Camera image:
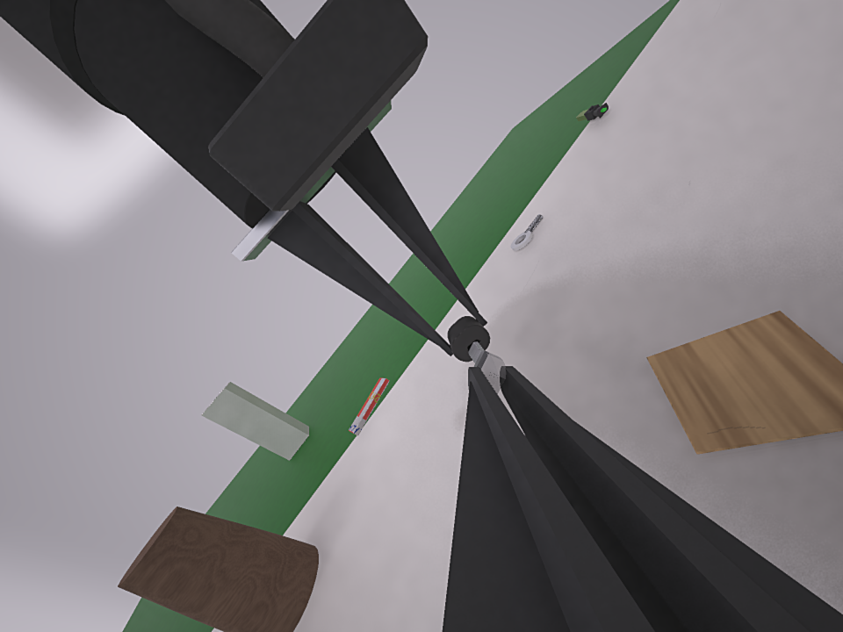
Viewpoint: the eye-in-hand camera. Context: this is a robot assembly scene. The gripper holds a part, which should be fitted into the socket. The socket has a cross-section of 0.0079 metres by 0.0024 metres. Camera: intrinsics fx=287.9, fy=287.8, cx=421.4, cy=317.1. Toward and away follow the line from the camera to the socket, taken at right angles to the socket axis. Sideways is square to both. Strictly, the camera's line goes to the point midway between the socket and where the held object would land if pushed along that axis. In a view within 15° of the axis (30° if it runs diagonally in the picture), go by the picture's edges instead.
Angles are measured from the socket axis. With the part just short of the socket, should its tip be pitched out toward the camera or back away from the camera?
Back away from the camera

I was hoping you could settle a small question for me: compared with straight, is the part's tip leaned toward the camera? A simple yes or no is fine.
Yes

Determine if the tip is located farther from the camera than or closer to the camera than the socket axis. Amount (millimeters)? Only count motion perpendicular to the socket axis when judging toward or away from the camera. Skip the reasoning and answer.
Closer, 4.5 mm

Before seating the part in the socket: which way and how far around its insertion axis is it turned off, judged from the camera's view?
counterclockwise 22°

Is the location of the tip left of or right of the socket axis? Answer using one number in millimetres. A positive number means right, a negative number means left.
-1.2

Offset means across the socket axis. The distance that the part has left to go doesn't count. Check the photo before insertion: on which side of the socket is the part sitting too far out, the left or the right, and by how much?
The left, 1.2 mm
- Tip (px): (472, 348)
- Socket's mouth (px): (473, 345)
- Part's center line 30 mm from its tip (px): (490, 375)
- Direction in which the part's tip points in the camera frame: [-0.03, -0.20, 0.98]
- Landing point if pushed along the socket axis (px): (466, 338)
